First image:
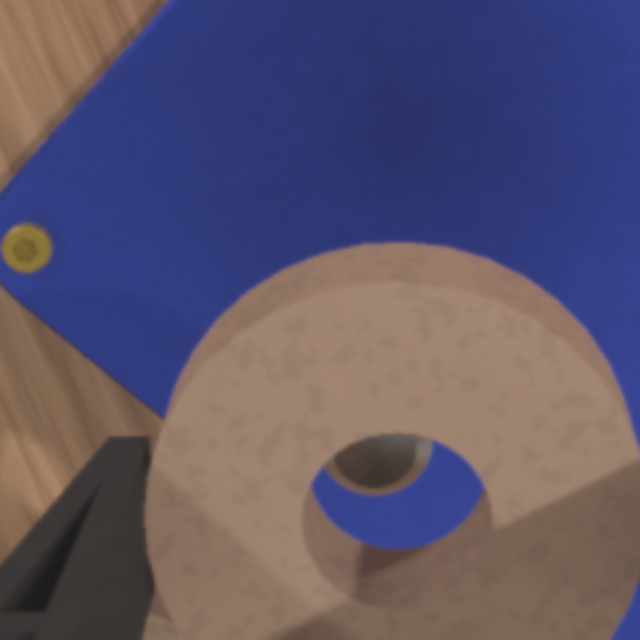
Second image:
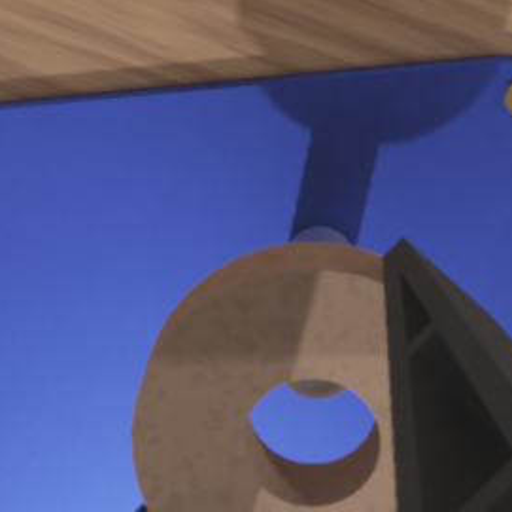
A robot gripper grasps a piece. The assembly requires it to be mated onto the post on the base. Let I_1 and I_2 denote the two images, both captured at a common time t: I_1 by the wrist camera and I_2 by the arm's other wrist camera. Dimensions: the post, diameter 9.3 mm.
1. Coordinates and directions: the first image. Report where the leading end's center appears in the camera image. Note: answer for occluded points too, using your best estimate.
(397, 466)

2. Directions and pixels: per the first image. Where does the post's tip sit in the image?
(374, 448)

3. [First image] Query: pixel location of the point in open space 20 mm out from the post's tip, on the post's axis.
(368, 578)

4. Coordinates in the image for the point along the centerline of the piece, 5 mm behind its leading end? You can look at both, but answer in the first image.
(397, 497)

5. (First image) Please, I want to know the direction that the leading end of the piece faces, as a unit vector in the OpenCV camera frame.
[0.00, -0.20, 0.98]

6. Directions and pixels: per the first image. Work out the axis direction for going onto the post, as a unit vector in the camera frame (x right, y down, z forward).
[0.00, -0.20, 0.98]

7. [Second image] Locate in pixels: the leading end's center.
(312, 403)

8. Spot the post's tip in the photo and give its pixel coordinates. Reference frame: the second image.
(318, 364)

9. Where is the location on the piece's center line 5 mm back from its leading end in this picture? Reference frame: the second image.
(312, 425)

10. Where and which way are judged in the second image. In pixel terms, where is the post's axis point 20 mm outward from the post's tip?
(317, 454)

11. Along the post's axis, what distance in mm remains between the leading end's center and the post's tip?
5.2 mm

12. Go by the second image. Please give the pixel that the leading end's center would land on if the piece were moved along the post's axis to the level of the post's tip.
(313, 382)

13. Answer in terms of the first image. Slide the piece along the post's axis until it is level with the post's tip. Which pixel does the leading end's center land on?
(398, 437)

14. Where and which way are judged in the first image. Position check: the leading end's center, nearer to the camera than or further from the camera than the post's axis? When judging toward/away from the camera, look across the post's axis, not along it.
nearer

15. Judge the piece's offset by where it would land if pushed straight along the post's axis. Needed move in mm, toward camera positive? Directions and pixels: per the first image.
-1.1 mm

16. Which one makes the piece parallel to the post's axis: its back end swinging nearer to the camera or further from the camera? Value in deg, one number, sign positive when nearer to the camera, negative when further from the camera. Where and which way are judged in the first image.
0

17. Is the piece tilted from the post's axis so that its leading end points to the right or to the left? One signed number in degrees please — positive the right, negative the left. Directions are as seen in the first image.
0
